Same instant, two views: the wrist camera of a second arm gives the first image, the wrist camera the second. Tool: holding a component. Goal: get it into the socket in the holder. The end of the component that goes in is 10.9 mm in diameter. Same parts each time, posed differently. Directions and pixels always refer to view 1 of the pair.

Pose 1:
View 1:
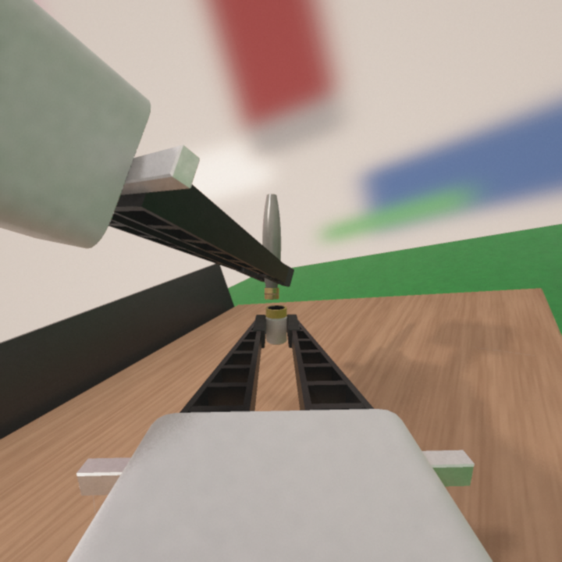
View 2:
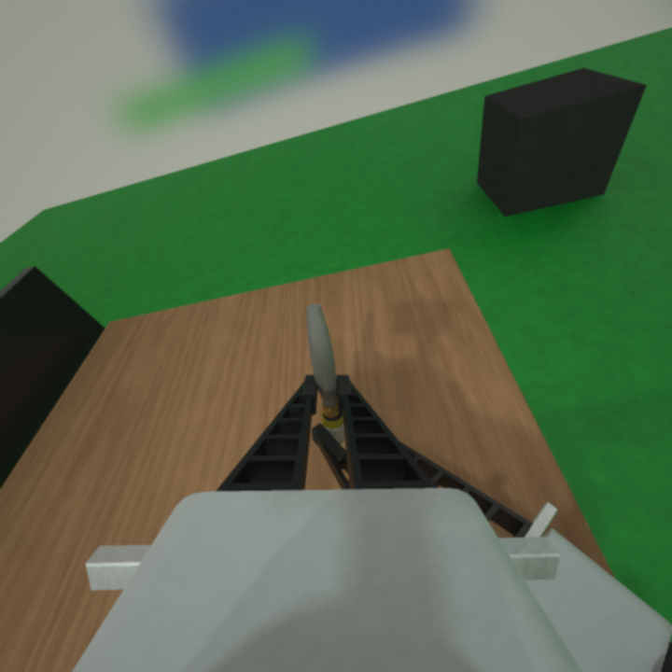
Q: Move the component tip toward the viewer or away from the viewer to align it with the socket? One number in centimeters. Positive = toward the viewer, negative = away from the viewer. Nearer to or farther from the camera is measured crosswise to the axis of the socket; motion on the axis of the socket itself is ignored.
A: -0.38
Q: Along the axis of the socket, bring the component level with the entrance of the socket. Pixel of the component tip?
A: (271, 309)
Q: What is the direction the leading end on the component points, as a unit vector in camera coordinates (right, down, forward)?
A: [0.00, 1.00, 0.02]

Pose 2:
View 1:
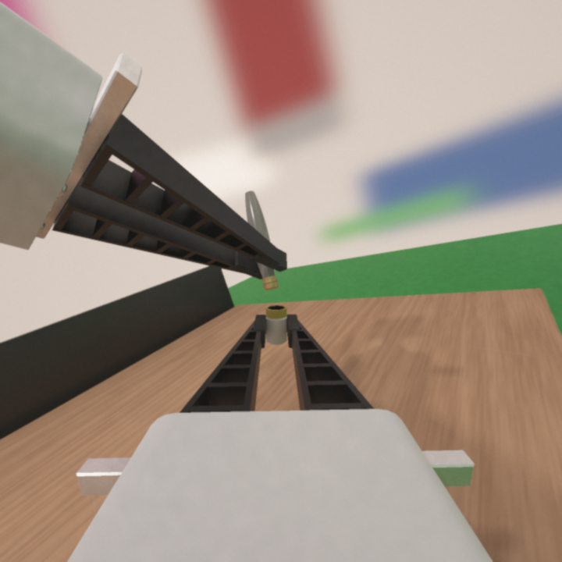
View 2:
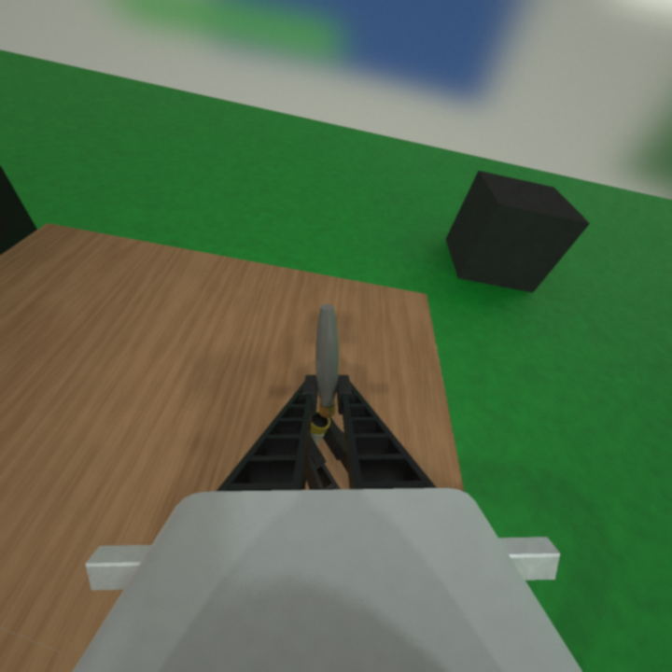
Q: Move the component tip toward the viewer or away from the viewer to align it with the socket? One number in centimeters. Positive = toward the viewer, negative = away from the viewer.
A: -0.42
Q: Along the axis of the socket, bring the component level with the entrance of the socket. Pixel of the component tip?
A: (272, 309)
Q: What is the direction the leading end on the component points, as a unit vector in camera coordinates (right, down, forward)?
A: [0.23, 0.96, -0.14]

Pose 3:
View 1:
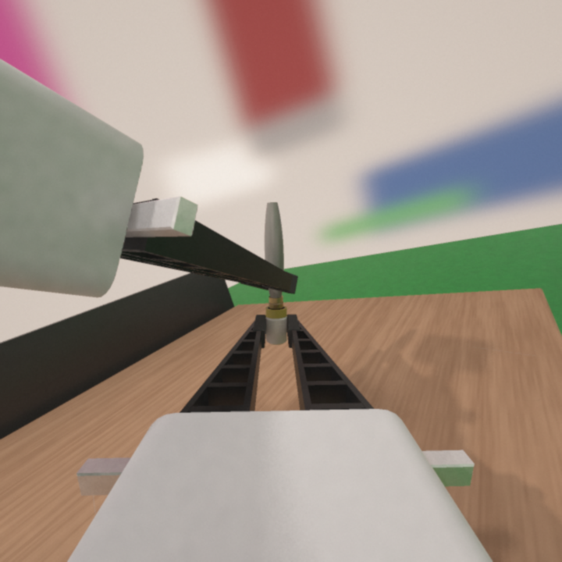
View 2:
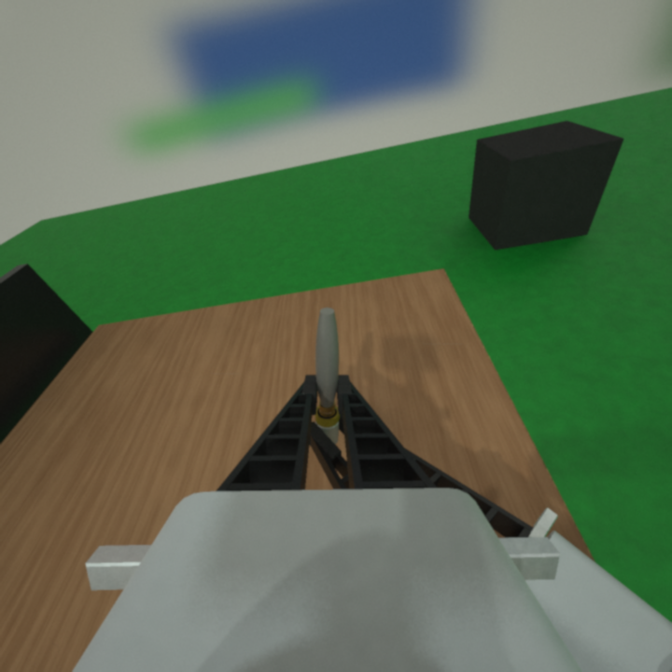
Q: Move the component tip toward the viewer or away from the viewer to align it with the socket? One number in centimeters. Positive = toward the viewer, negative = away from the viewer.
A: -0.01
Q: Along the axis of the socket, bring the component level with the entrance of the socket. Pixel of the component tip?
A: (276, 307)
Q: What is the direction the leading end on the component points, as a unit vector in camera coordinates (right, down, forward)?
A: [0.03, 0.98, 0.20]

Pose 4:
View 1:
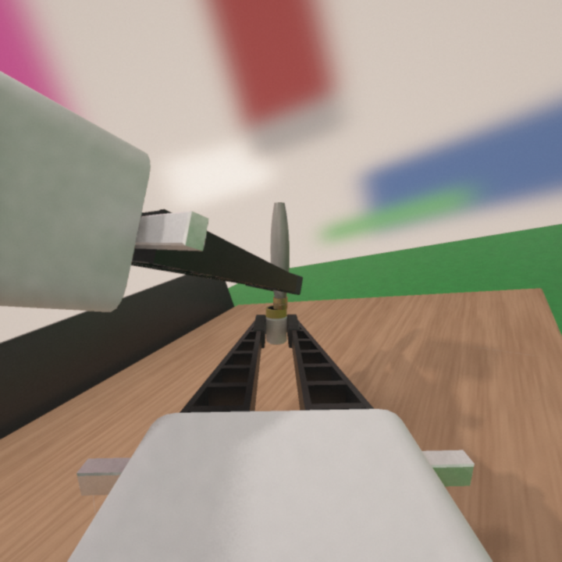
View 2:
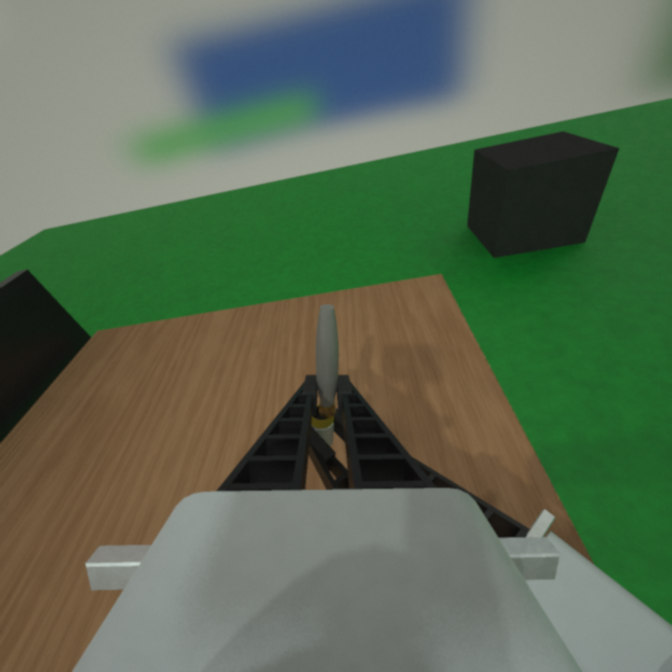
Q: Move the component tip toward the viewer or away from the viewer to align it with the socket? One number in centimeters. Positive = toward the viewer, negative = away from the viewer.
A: -0.20
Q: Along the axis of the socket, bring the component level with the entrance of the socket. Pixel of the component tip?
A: (280, 308)
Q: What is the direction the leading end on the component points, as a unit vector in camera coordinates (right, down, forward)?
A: [0.01, 0.99, 0.17]

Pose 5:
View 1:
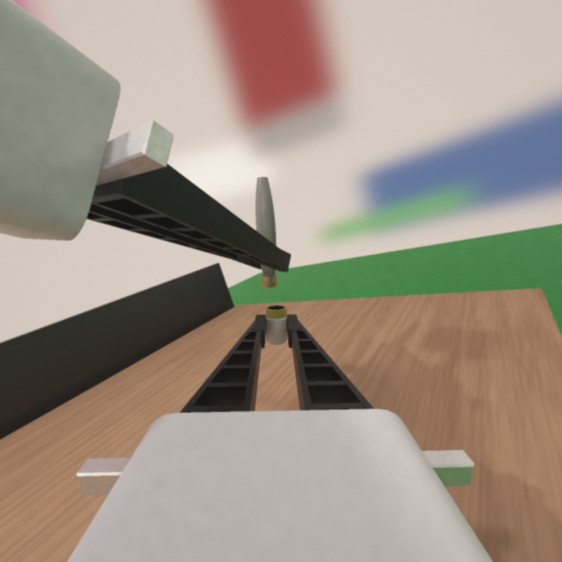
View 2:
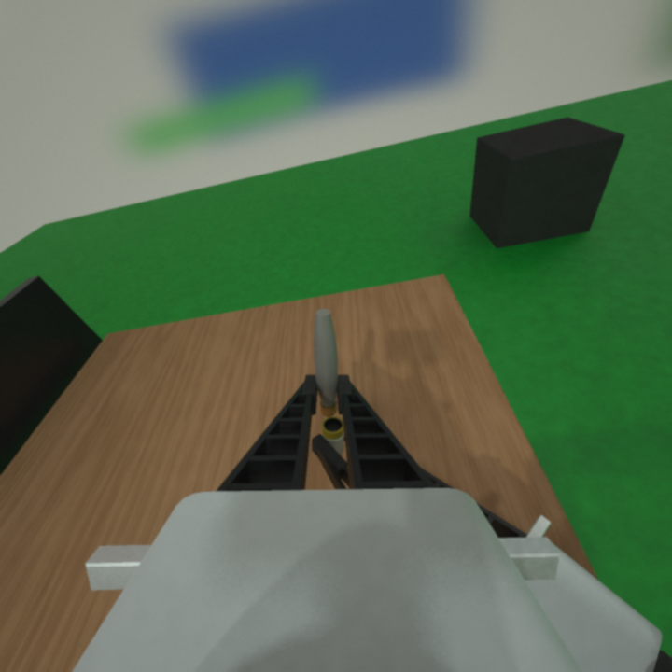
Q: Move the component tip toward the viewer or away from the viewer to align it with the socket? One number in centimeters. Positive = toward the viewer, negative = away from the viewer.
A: -0.12
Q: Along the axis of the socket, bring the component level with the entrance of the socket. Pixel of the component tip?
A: (270, 308)
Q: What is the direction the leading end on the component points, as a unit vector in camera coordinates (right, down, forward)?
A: [0.06, 0.98, 0.20]

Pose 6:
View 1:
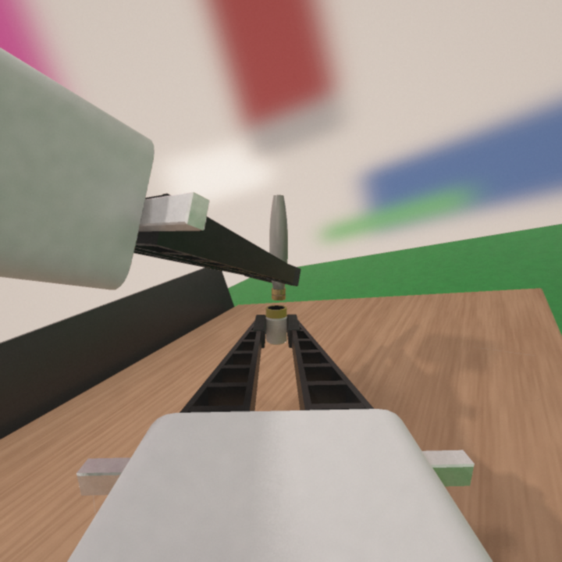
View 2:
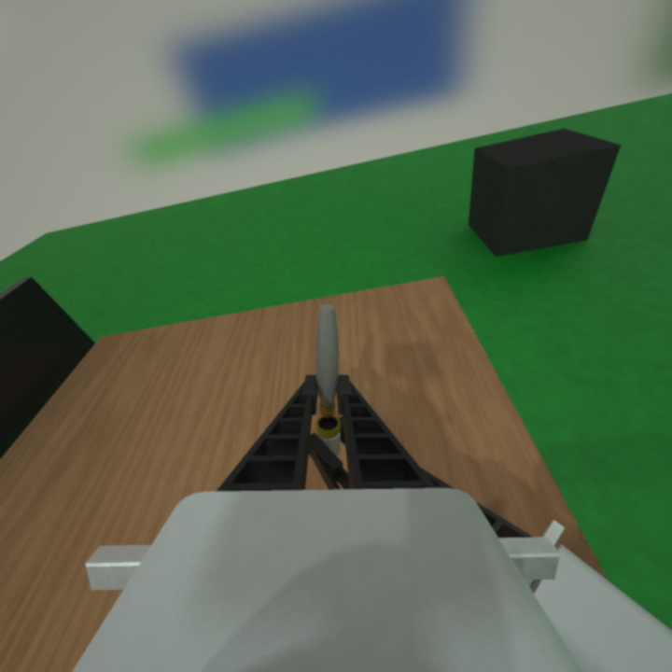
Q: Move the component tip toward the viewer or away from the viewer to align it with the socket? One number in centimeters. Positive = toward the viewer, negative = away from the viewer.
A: 0.34
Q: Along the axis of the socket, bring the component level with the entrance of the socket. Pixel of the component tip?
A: (278, 306)
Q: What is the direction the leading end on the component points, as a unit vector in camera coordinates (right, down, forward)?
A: [0.00, 0.98, 0.18]
